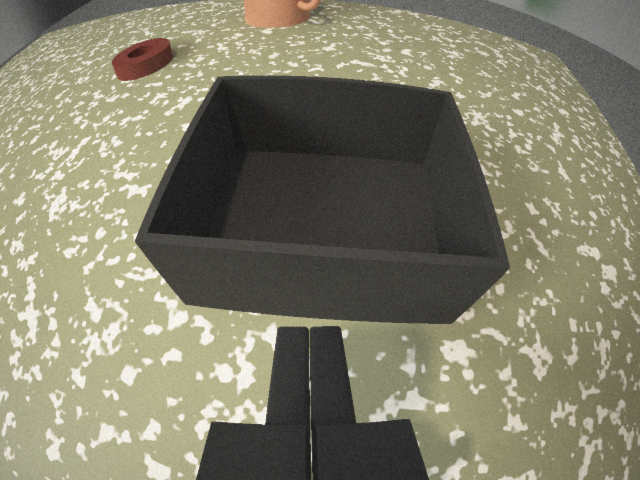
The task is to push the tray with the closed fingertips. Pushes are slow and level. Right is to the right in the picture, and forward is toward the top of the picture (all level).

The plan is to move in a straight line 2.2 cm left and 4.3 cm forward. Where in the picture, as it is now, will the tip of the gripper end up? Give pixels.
[253, 233]

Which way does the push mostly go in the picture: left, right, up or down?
up

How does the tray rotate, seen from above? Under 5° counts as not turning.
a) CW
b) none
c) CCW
a
